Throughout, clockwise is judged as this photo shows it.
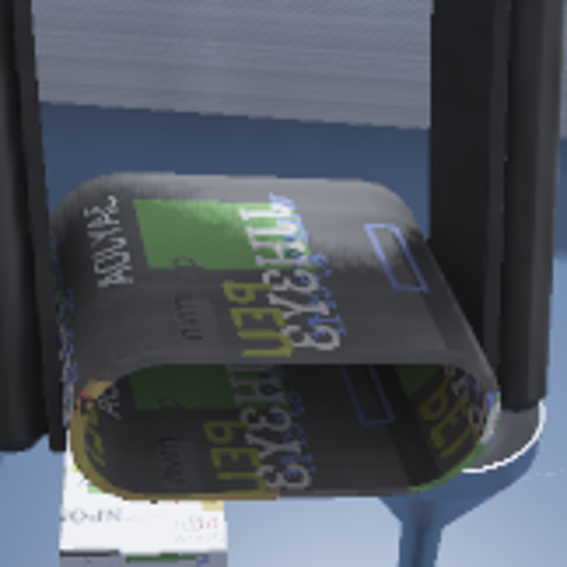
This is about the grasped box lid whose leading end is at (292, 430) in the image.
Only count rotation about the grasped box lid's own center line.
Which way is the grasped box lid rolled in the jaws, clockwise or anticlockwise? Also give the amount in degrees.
Clockwise, 5 degrees
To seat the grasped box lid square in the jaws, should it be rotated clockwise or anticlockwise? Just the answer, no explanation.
Anticlockwise
